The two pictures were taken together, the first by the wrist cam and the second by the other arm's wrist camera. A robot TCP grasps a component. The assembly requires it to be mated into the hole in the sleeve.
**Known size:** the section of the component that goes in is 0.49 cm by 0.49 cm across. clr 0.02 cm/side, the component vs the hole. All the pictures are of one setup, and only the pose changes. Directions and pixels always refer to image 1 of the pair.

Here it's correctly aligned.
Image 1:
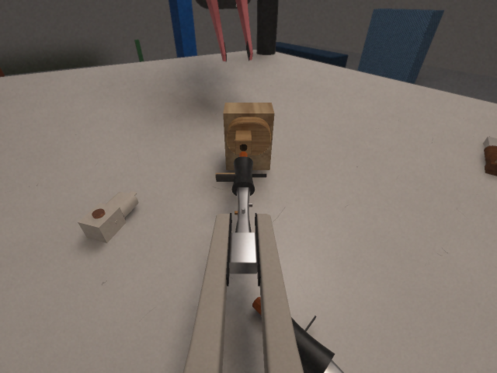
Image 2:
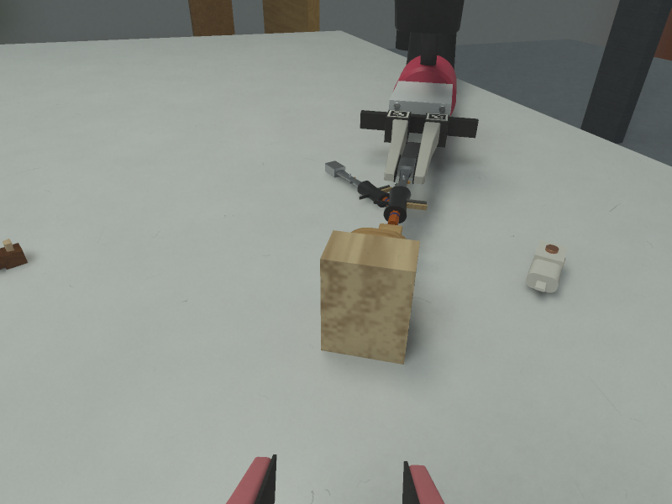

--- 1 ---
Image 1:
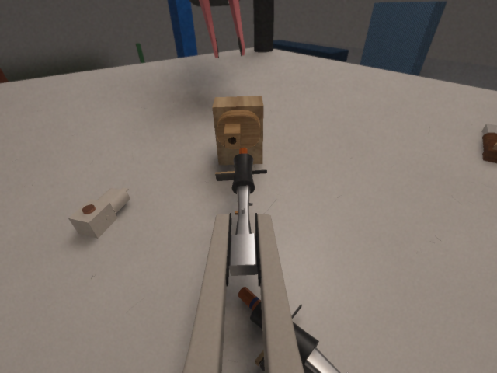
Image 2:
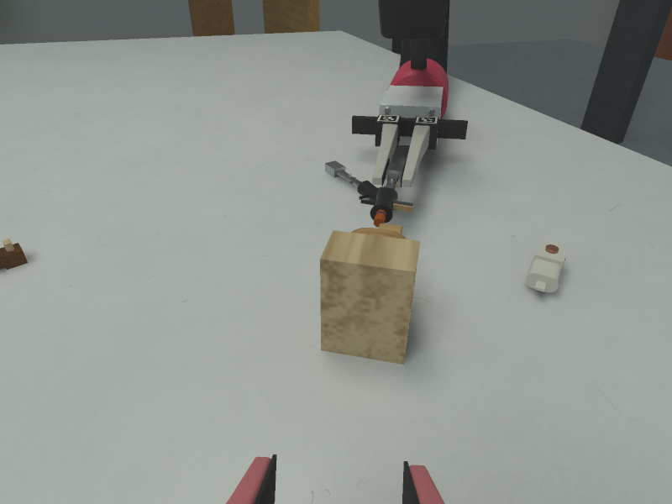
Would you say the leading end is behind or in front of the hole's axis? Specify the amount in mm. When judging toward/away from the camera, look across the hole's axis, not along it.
0.7 mm behind

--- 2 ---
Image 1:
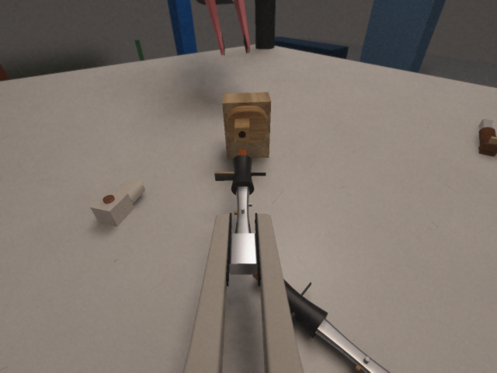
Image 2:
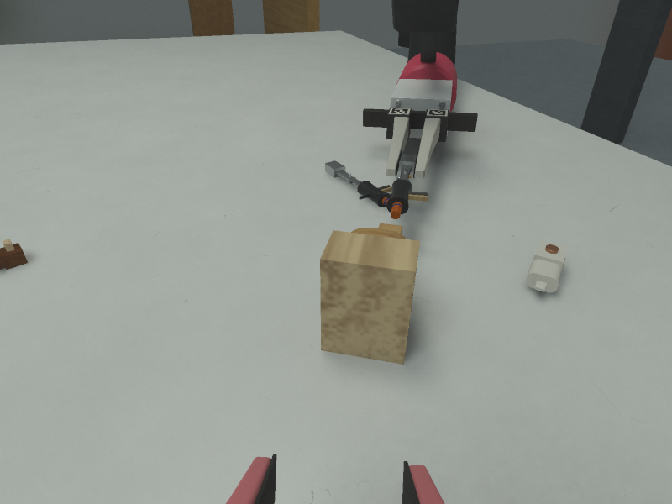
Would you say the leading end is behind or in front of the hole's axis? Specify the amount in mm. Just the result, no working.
1.4 mm behind
